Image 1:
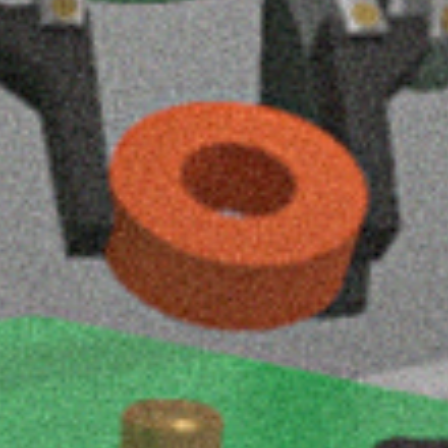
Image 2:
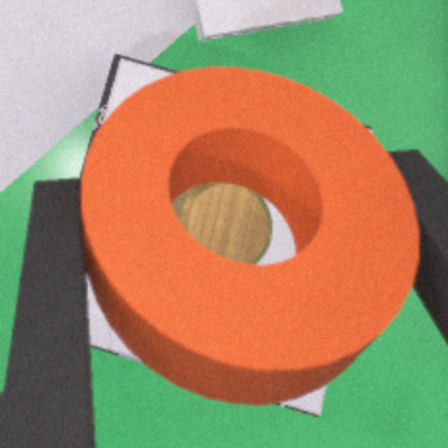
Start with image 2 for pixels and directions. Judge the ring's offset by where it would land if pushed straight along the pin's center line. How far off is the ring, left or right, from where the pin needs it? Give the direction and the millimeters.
6.3 mm left

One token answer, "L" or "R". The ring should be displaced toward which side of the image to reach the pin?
R

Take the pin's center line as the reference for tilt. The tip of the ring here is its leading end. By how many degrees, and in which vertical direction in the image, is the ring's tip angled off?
31° down

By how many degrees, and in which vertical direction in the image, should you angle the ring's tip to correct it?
31° up
